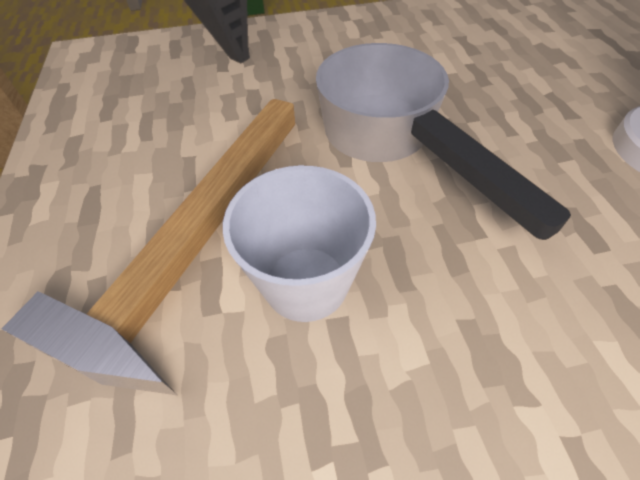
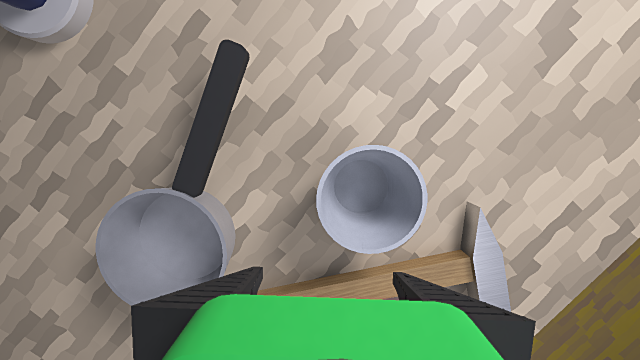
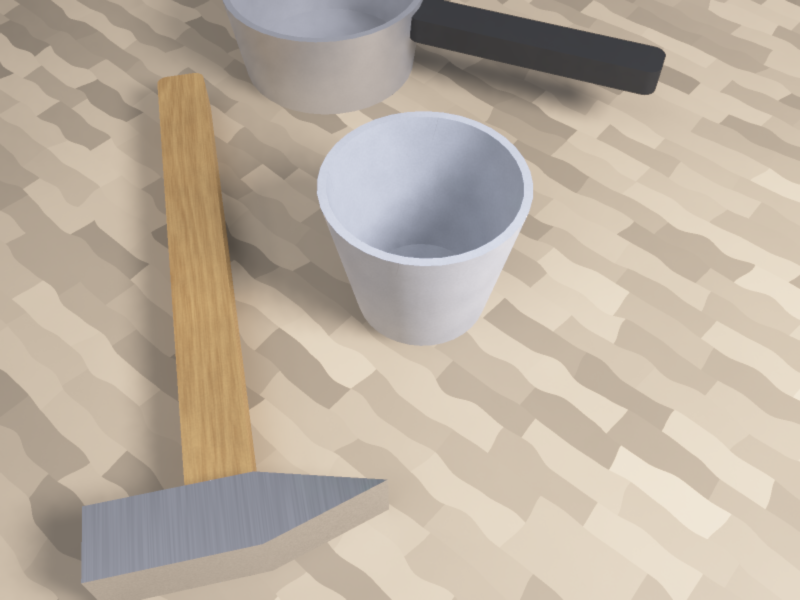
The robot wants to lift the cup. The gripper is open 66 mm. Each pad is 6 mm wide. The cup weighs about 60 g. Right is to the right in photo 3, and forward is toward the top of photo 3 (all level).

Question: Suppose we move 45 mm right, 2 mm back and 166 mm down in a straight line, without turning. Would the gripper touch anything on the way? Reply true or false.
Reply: true
